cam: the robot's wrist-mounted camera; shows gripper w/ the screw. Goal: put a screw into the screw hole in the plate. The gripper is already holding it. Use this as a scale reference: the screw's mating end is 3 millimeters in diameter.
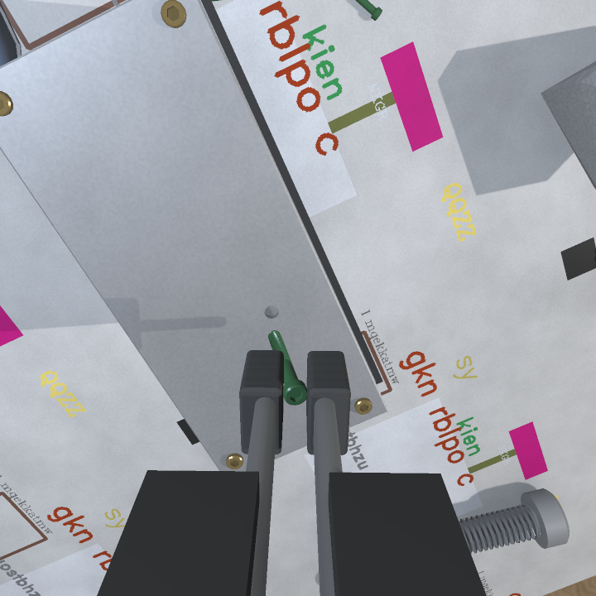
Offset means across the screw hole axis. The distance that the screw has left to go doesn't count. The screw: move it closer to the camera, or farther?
Closer

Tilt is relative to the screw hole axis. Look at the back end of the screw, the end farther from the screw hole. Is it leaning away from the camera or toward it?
Away

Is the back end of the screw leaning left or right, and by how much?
Right, 7°
